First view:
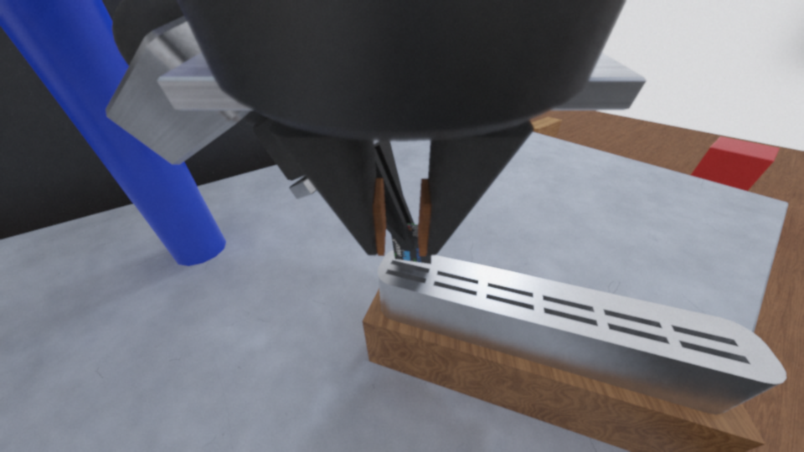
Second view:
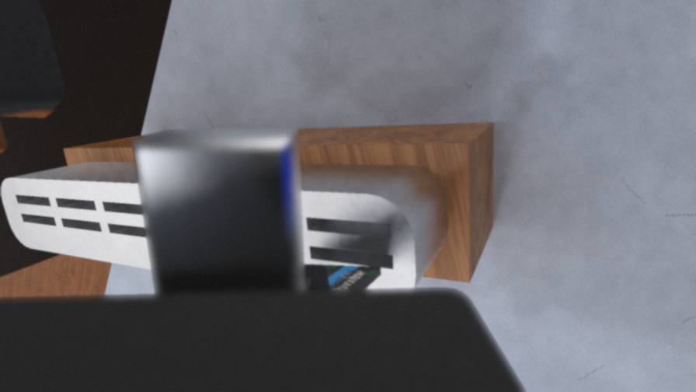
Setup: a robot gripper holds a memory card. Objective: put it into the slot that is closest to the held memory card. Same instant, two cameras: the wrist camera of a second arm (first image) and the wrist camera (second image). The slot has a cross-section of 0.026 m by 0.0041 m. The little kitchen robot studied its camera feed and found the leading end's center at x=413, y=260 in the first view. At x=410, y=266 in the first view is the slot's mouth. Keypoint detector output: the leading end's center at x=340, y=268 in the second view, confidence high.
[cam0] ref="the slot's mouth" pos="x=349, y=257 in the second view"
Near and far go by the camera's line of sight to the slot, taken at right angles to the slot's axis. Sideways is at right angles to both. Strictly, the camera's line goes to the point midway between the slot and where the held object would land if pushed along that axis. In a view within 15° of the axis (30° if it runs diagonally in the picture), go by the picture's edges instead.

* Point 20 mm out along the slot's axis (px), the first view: x=410, y=243
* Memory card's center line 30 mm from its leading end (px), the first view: x=410, y=227
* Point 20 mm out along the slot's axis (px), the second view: x=313, y=290
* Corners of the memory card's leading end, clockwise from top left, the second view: x=302, y=263, x=380, y=266, x=381, y=274, x=303, y=270
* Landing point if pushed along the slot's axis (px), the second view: x=345, y=263
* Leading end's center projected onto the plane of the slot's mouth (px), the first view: x=412, y=264
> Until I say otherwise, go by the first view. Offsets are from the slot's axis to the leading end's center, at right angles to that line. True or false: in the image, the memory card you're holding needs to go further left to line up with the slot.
True
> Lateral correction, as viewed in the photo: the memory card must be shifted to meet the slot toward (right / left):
Left
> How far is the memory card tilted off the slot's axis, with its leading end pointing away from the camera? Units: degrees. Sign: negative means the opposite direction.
+6
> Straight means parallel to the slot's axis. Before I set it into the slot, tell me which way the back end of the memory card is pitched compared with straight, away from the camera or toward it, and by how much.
Toward the camera by 6°
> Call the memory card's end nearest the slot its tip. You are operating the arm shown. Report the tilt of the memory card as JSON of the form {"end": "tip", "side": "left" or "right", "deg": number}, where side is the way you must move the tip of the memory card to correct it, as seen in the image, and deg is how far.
{"end": "tip", "side": "left", "deg": 4}
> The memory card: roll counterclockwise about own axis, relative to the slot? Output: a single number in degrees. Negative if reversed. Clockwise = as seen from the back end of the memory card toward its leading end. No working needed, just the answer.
+4
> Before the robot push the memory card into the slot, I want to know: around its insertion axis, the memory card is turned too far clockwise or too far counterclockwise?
Too far counterclockwise
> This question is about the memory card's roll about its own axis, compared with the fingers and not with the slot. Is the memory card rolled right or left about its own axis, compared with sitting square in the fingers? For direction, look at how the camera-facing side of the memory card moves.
Right
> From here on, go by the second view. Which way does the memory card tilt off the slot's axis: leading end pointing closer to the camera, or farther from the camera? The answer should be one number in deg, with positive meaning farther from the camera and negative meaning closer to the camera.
+6
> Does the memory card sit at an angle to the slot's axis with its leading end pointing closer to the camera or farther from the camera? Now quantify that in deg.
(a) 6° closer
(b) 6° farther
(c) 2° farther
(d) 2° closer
b
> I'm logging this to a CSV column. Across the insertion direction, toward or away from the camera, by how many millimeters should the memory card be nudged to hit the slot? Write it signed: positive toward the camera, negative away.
2.5
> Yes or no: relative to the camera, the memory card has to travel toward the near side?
Yes
